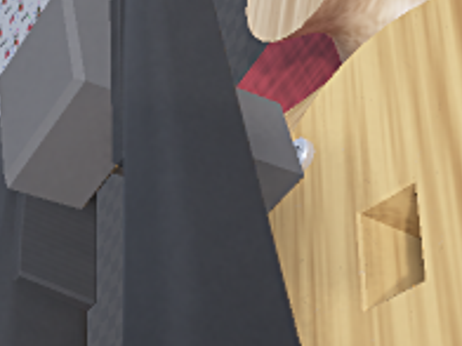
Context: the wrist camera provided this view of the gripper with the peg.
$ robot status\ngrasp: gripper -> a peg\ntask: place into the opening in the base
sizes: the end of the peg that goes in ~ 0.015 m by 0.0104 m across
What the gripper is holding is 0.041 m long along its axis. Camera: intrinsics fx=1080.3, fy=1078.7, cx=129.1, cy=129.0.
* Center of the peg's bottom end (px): (276, 162)
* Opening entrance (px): (388, 244)
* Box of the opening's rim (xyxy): [358, 180, 423, 307]
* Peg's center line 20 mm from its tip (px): (166, 124)
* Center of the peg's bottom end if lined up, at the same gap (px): (277, 198)
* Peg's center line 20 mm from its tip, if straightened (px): (166, 115)
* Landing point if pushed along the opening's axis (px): (386, 209)
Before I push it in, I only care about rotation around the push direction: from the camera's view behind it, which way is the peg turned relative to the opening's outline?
Counterclockwise
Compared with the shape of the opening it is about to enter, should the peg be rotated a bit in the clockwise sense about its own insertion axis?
Yes
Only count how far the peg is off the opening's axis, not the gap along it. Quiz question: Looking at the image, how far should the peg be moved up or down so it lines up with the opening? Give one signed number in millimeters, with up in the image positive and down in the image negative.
-4.9 mm
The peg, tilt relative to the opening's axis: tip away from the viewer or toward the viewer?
Away
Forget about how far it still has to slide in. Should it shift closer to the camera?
Yes
